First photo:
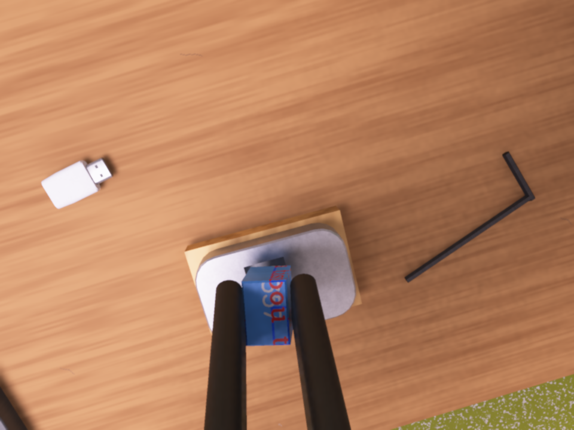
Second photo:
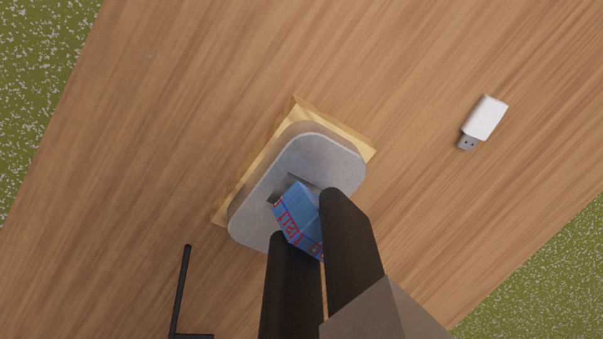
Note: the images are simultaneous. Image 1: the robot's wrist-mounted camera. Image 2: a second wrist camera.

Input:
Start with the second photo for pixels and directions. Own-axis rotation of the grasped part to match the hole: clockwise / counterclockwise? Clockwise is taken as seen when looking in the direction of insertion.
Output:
counterclockwise

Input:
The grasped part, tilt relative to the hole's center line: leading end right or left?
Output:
left
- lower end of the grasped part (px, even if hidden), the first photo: (272,294)
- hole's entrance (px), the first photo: (271,289)
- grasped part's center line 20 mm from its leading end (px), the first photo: (266,312)
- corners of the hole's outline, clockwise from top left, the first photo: (243,267), (283,256), (298,310), (259,321)
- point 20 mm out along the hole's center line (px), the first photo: (273,311)
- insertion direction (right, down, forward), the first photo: [-0.07, -0.21, 0.97]
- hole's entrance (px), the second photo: (300,198)
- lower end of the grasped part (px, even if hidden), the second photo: (302,206)
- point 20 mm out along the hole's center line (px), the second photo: (310,231)
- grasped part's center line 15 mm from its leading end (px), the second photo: (317,230)
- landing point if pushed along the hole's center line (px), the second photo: (299,198)
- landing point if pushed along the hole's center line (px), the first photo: (272,289)
